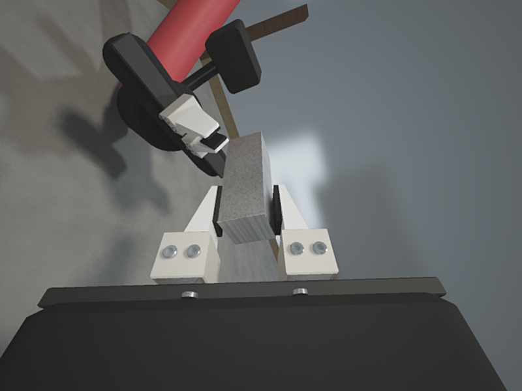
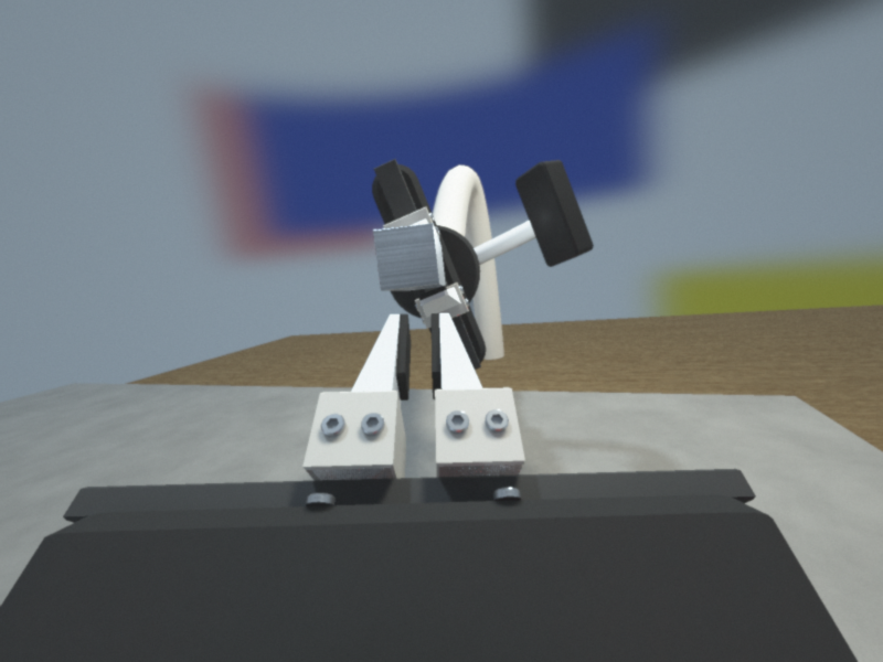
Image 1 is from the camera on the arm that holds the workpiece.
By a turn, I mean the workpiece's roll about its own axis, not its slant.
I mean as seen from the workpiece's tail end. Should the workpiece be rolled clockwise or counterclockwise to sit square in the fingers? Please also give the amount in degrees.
16° clockwise

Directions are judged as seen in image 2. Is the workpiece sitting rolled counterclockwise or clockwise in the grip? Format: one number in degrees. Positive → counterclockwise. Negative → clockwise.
-16

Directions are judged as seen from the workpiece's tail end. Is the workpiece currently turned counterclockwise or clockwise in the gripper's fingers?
Counterclockwise

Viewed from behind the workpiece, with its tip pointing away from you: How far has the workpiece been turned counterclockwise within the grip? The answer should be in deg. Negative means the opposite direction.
16
